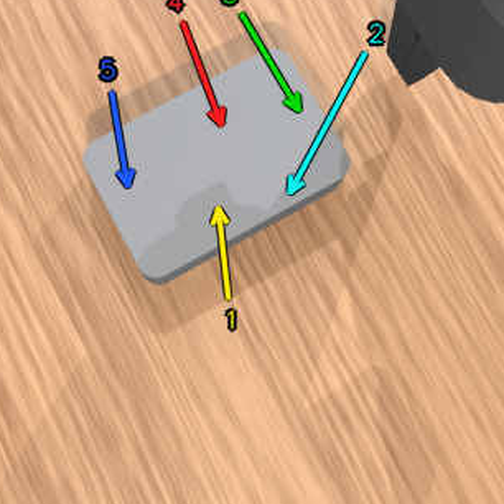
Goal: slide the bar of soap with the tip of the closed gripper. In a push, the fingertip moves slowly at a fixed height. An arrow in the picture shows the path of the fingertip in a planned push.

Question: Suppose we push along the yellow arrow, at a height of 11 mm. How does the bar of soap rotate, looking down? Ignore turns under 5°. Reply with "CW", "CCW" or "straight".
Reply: straight
